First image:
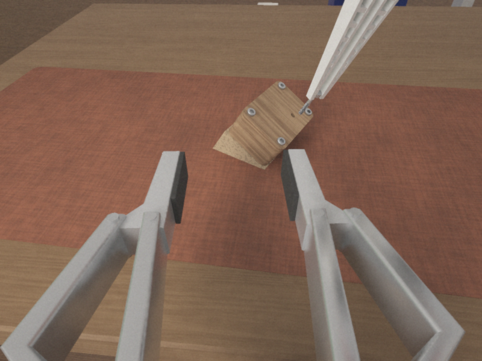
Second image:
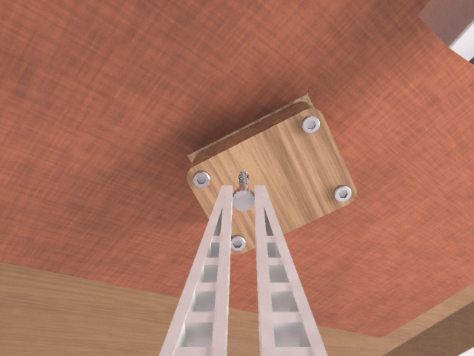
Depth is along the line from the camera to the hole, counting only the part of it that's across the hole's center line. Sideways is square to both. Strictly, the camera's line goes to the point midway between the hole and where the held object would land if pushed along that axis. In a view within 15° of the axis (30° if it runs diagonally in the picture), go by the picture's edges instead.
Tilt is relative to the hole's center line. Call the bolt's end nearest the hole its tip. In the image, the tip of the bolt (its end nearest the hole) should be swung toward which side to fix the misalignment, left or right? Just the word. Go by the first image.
left

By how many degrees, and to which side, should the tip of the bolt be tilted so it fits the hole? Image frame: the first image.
5° to the left

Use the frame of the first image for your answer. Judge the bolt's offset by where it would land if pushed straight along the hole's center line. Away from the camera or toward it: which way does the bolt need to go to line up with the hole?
away

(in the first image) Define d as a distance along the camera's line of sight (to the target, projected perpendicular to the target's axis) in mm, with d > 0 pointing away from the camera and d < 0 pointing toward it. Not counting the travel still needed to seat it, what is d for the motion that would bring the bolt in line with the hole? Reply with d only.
1.4

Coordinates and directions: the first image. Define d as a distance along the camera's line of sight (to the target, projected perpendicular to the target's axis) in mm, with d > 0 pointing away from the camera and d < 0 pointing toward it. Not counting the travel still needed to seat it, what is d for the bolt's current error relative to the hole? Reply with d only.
-1.4

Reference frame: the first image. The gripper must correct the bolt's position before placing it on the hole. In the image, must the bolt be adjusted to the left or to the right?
To the left

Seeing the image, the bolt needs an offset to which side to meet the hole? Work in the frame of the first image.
The left

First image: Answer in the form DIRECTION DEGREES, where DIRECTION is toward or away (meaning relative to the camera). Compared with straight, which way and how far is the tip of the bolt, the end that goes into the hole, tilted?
toward 3

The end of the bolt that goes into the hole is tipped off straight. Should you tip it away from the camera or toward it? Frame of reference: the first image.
away

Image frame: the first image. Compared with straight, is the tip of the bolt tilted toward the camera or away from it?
The tip is tilted 3° toward the camera.
